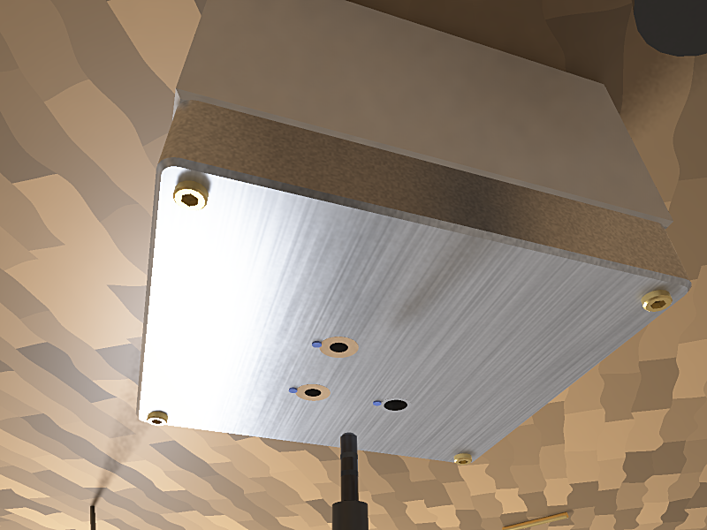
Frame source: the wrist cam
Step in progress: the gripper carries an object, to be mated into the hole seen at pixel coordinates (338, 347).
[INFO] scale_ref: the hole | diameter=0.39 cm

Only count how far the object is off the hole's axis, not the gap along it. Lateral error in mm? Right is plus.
2 mm
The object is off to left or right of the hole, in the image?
Right
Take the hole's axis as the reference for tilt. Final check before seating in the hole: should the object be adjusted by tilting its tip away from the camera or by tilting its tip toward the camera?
It should be adjusted by tilting its tip 4° away from the camera.
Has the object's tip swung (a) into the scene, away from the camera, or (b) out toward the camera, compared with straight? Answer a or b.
b
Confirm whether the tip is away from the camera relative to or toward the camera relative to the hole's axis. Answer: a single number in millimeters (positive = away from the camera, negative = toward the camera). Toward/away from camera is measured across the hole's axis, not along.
12
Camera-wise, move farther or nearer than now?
Nearer
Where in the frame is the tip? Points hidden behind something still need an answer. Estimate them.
(348, 434)
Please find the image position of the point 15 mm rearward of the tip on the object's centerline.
(350, 510)
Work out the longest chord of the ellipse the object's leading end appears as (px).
12 px
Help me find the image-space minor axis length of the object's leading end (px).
4 px
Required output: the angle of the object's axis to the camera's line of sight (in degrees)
70°
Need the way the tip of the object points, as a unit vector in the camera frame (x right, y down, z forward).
[-0.02, -0.81, 0.59]
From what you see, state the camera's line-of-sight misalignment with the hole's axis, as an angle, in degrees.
58°
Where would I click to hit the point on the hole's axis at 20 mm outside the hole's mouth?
(337, 439)
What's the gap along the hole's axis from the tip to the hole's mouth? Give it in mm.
13 mm
